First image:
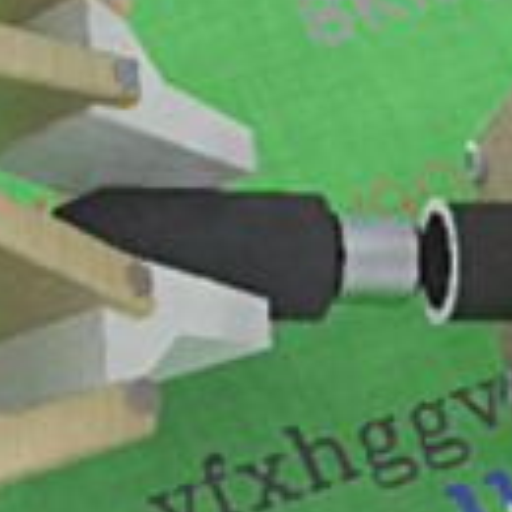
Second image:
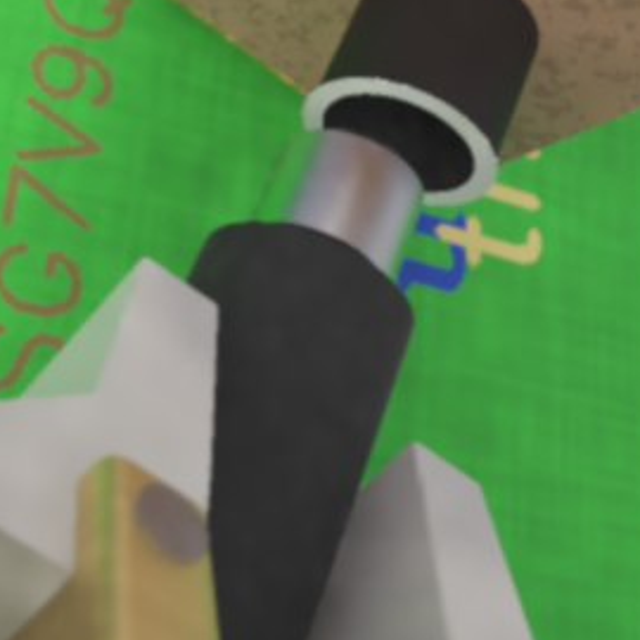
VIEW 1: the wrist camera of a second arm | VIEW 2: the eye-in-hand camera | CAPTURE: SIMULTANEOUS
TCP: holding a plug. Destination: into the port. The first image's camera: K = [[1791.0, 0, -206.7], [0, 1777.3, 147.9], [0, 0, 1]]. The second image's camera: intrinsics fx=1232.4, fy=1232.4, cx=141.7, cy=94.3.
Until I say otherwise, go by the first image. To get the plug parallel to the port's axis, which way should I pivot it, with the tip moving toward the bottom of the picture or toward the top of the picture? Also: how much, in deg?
up, 1°

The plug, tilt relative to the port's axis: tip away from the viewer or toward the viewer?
away

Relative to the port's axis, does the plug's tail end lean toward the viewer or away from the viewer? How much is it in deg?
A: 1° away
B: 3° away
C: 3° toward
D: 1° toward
C

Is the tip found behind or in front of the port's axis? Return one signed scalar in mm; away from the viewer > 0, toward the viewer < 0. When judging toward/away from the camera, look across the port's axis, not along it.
4
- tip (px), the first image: (415, 259)
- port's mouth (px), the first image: (436, 260)
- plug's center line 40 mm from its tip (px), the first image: (132, 252)
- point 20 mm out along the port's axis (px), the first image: (291, 259)
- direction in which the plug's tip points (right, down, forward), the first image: [1.00, 0.03, 0.01]
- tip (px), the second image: (357, 161)
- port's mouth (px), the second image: (396, 144)
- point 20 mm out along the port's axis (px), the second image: (315, 336)
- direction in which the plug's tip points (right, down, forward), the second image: [0.41, -0.74, 0.54]
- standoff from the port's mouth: 2 mm
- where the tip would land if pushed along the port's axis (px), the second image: (364, 145)
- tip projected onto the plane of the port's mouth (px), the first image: (428, 259)
